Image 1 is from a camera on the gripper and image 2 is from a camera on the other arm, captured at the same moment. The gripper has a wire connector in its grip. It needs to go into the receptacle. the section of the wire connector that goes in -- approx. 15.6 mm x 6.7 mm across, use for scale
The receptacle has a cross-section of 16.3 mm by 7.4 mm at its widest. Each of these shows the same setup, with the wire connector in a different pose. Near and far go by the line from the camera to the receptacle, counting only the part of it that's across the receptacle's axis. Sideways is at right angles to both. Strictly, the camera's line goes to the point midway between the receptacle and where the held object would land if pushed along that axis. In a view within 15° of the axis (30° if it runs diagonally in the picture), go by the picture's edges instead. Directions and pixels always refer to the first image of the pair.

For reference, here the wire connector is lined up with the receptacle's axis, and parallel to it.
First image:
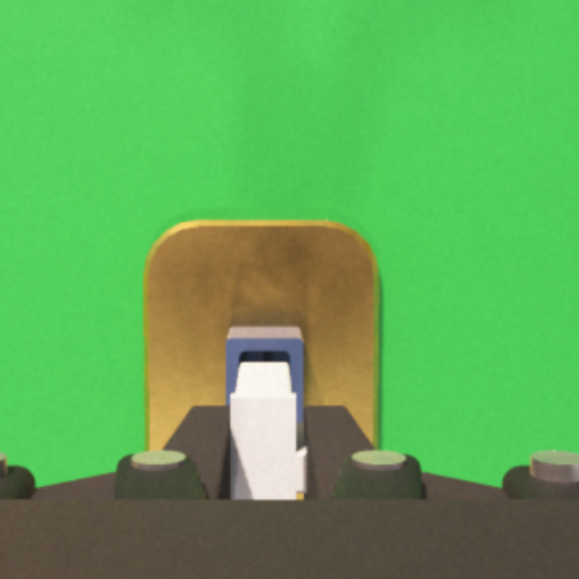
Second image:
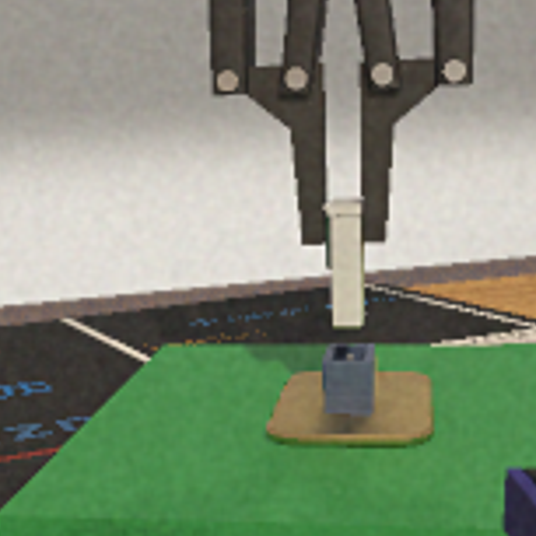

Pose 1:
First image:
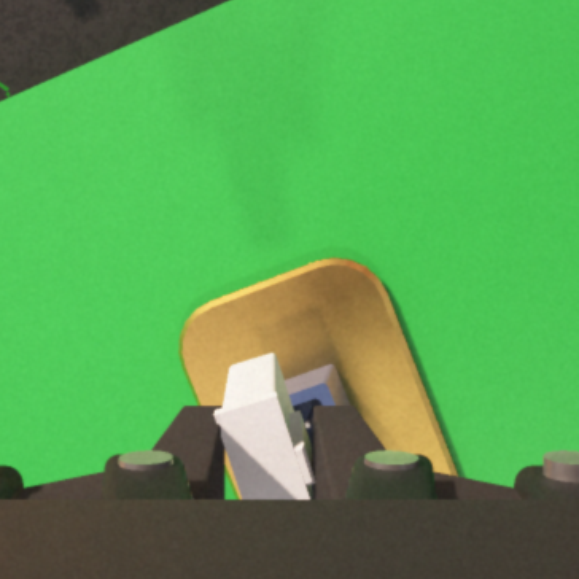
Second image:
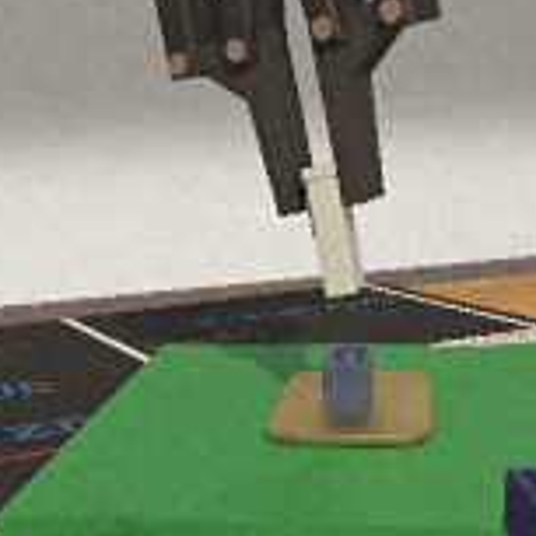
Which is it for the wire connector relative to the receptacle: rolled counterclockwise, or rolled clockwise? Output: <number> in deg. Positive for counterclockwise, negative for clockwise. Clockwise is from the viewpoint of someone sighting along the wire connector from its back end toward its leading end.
-4
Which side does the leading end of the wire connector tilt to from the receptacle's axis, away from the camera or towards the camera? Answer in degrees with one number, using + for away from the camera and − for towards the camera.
5
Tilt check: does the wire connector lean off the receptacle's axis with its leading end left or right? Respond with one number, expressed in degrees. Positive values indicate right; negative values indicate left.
-8
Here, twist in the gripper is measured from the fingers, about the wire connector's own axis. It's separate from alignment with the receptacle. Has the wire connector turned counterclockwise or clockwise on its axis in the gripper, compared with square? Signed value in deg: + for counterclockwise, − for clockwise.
18
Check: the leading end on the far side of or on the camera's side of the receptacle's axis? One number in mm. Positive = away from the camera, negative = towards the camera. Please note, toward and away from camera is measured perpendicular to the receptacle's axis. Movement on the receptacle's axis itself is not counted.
-9

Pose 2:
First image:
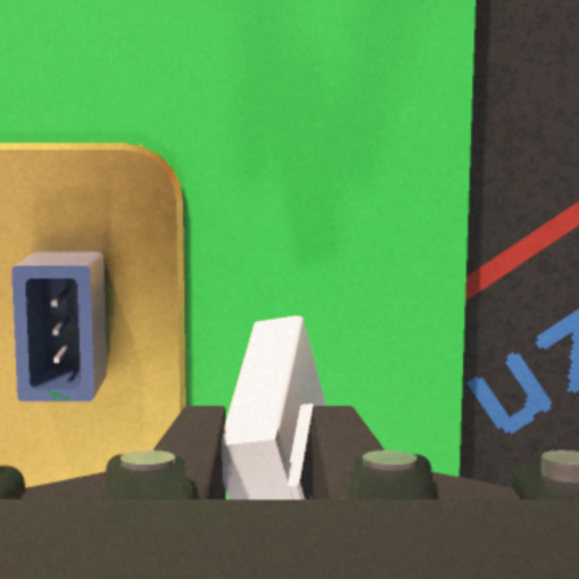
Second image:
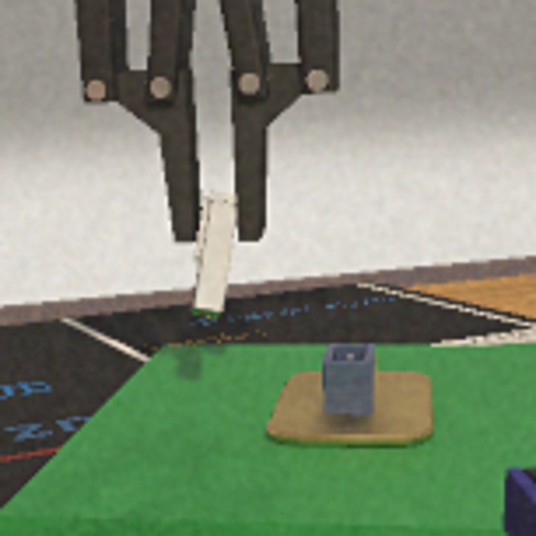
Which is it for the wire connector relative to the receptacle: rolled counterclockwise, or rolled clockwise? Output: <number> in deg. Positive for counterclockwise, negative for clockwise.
13
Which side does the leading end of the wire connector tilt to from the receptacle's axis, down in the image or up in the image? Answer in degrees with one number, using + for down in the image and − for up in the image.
-19
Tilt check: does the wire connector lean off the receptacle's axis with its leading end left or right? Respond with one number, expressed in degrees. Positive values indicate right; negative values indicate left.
8
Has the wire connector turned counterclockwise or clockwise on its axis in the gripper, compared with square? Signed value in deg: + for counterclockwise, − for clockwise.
14
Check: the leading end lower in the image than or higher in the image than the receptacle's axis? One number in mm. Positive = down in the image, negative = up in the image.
2
